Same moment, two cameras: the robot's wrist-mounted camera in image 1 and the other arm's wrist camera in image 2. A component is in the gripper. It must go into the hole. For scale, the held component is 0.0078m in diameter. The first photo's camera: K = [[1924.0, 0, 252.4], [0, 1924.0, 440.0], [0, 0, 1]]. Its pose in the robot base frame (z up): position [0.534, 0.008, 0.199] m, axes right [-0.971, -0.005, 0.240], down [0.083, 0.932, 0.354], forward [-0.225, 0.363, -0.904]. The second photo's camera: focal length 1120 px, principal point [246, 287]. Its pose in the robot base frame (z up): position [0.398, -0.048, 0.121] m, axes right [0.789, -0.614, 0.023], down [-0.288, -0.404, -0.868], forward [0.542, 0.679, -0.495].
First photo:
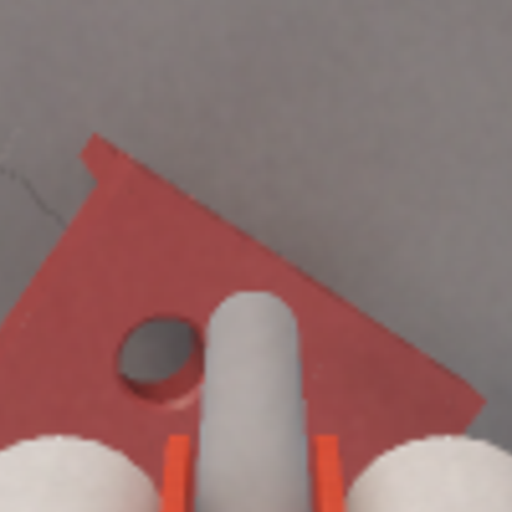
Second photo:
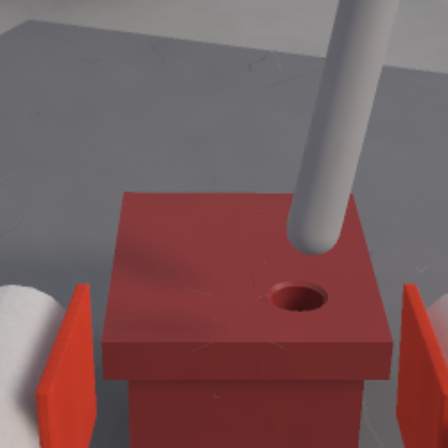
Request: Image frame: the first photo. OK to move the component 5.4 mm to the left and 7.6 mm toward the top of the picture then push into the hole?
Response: No. That move goes the wrong way. Tilt the component's tail end 14° to the right, pivoting on its tip. Move the component 5.4 mm to the left and 7.6 mm toward the bottom of the picture. Then guide it straight in.
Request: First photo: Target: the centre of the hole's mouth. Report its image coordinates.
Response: [164, 363]
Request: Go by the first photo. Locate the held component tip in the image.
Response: [252, 322]
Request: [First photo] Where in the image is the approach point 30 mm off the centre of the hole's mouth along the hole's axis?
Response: [239, 483]
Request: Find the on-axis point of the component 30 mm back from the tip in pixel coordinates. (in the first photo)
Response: [252, 452]
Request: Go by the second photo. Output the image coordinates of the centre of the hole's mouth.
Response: [297, 295]
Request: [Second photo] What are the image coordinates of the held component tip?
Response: [307, 253]
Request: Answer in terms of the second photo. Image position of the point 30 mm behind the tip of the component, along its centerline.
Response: [356, 50]
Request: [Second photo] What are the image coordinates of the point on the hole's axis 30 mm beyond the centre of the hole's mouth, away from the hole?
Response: [307, 117]
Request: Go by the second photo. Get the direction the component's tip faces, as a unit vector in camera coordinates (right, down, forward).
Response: [-0.21, 0.92, 0.34]
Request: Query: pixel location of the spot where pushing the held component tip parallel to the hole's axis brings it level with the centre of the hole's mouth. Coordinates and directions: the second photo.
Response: [303, 326]
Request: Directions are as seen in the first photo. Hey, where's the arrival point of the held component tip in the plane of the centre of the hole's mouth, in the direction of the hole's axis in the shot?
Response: [220, 282]
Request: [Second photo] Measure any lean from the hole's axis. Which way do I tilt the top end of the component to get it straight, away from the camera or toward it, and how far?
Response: Toward the camera, 10 degrees
